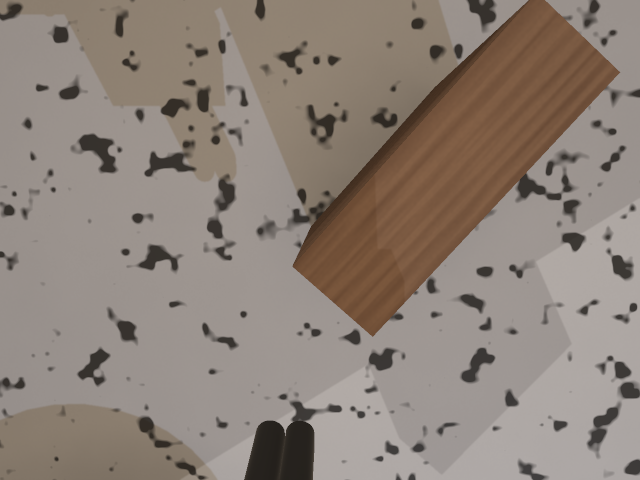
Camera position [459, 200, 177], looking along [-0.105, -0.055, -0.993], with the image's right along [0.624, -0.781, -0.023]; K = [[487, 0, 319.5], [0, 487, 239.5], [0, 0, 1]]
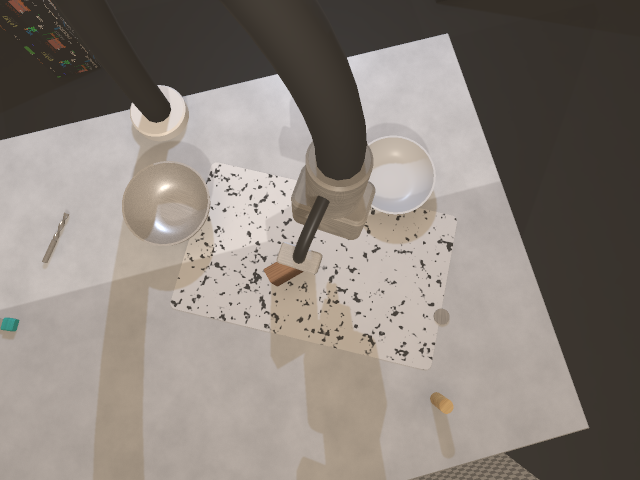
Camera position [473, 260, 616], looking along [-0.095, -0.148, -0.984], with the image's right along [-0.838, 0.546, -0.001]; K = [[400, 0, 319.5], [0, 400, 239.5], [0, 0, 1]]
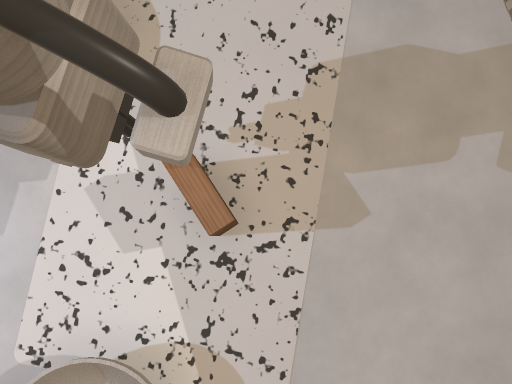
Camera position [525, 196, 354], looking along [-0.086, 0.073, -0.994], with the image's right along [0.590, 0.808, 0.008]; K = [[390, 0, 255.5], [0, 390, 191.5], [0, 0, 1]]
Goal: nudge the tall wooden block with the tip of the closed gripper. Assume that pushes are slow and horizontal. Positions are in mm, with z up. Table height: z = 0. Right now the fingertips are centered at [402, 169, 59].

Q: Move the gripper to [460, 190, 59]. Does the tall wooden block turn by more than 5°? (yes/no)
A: yes

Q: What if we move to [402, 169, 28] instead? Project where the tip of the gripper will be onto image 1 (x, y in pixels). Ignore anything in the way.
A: [295, 385]

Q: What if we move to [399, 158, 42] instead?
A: [313, 436]

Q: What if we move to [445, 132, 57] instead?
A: [502, 392]

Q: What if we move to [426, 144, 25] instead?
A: [401, 371]

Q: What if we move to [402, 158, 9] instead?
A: [321, 380]
